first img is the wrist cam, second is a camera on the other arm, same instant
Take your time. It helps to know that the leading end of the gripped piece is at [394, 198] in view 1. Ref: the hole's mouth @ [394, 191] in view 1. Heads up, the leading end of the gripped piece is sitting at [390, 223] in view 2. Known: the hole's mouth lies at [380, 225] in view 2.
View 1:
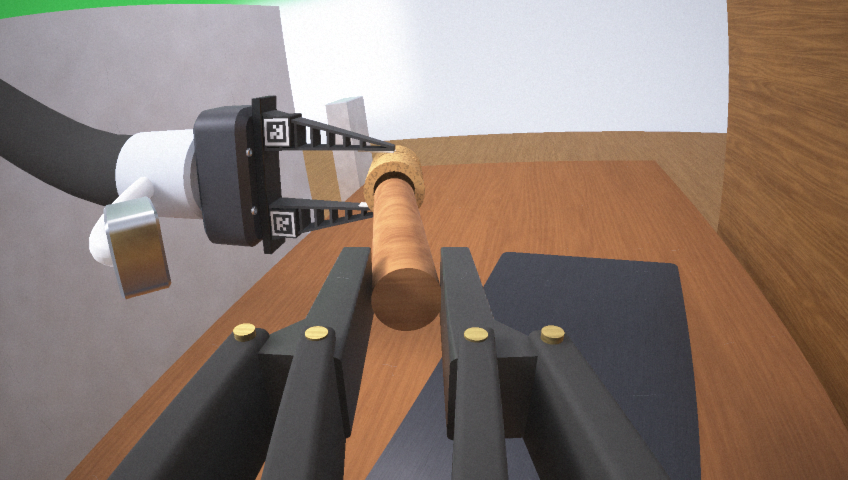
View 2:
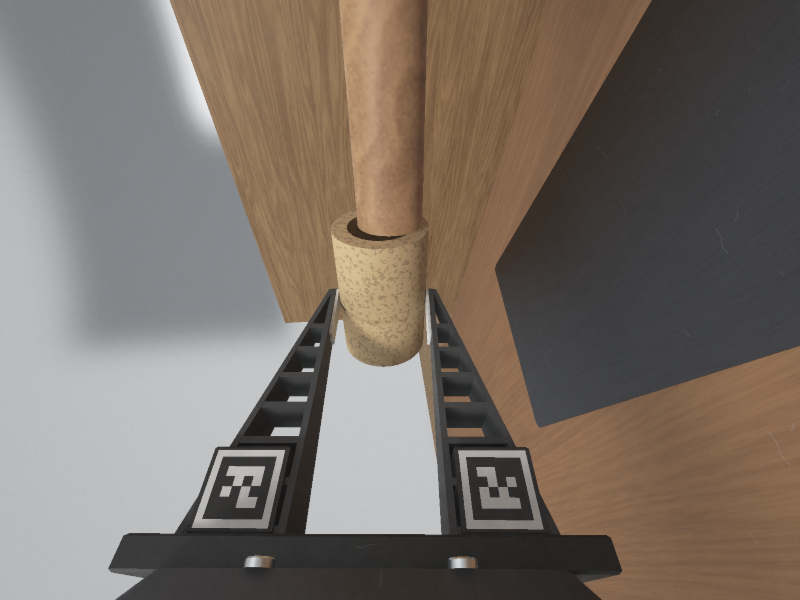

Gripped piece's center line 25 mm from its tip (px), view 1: [396, 213]
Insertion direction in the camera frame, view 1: [-0.04, -0.36, 0.93]
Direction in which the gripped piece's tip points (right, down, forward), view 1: [-0.09, -0.36, 0.93]
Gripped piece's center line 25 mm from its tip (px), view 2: [387, 135]
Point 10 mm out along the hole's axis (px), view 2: [378, 194]
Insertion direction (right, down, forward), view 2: [0.01, 0.80, 0.60]
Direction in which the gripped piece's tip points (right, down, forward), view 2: [0.01, 0.83, 0.56]
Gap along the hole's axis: 0.7 mm
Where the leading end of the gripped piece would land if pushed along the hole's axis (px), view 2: [390, 225]
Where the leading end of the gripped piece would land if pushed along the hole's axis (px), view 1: [394, 197]
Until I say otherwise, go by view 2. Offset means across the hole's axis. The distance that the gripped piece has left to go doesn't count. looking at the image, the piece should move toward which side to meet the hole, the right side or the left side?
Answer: the left side
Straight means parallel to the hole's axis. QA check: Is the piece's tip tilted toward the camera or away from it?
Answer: The tip is tilted 3° toward the camera.
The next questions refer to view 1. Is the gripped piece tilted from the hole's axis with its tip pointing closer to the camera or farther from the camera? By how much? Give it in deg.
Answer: 1° farther
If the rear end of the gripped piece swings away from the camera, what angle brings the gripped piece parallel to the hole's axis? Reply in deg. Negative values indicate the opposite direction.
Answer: 1
